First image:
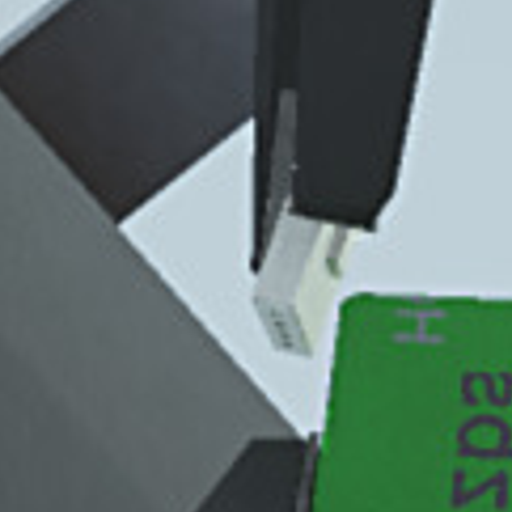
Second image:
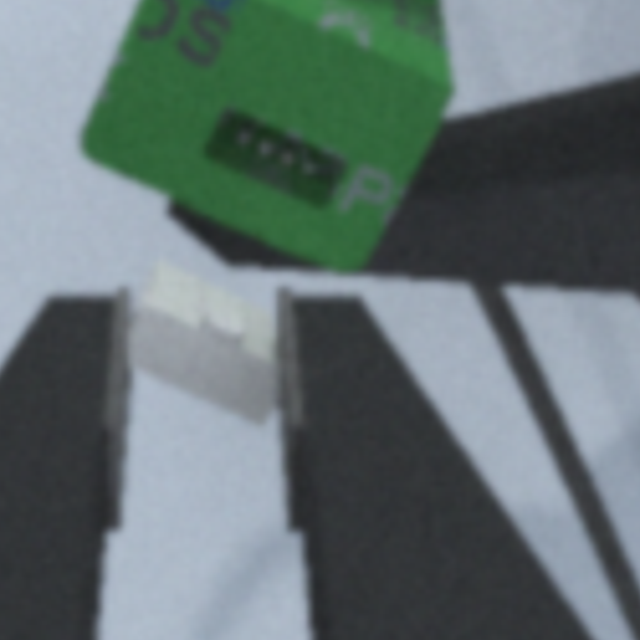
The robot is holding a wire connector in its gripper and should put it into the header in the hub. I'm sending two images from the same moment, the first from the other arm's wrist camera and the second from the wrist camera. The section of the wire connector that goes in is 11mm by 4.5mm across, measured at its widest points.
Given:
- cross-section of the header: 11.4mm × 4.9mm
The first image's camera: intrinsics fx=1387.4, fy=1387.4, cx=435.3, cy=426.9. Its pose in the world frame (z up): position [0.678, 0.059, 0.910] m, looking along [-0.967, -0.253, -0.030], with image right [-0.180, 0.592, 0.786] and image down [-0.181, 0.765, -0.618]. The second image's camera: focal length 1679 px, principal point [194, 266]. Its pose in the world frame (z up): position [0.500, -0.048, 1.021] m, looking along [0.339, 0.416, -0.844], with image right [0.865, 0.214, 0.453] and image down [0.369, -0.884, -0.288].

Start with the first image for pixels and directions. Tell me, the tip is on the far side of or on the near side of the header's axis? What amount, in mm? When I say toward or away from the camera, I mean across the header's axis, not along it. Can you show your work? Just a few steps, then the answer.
The first image: tip at [282, 329], header at [427, 346]
The second image: tip at [204, 308], header at [275, 159]
Let g be the gap along the axis, d the offset away from the first image's camera, and s the offset to the right in the first image
s ≈ -14.2 mm
In the first image it looks 0.2 mm out along the axis: 0.89 g - 0.46 d - 0.03 s = 0.2
In the second image it looks -3.9 mm across the axis (right is positive): -1.0 d + 0.1 s = -3.9
Solving: g = 1.0 mm, d = 2.5 mm
So: far side, 2.5 mm
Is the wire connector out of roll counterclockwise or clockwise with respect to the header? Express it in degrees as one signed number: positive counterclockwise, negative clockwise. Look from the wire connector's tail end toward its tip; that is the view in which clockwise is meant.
-1
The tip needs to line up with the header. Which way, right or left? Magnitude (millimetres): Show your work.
Tip at [282, 329], header at [427, 346]
Gap along the axis ≈ 1.1 mm
Pushed straight in, it lands at [280, 339]
Its miss has a component of 146.3 px left
Scale that way ≈ 10.28 px/mm
Offset = 146.3 / 10.28 = 14.2 mm
So: right, 14.2 mm
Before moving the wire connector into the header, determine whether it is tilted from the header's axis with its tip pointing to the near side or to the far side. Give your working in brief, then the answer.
Tip at [282, 329]
10 mm back along its center line: [313, 244]
If it were straight, that would be at [295, 243]
The difference has a component of 2.7 px to the near side
At about 5.19 px/mm, that's 2.7 / 5.19 = 0.5 mm
Its tail end leans asin(0.5 / 10) = 3° that way, so its tip points to the far side
So: far side
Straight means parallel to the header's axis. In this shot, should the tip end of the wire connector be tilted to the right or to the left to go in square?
It should be tilted to the right.
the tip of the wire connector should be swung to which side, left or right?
right
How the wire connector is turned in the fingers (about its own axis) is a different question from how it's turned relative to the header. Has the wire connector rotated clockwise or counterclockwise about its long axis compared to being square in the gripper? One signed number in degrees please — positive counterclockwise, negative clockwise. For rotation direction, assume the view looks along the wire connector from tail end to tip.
-26
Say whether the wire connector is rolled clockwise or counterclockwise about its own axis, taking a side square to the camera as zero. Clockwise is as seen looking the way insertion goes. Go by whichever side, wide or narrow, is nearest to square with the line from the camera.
clockwise
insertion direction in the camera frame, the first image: [-0.09, 0.91, -0.41]
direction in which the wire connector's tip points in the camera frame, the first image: [-0.27, 0.89, -0.37]
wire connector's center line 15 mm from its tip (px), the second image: [204, 359]
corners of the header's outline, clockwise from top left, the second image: [224, 104], [351, 162], [325, 212], [200, 156]
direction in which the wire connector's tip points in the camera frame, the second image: [0.01, -0.24, 0.97]
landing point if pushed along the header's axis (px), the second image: [205, 303]
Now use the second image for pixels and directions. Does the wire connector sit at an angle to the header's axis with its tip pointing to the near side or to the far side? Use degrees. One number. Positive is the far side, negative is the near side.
10
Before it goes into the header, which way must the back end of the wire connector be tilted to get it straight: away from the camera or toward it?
The back end must be tilted 10° away from the camera.
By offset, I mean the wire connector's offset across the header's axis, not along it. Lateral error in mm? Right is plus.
-3.4 mm
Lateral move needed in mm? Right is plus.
3.4 mm
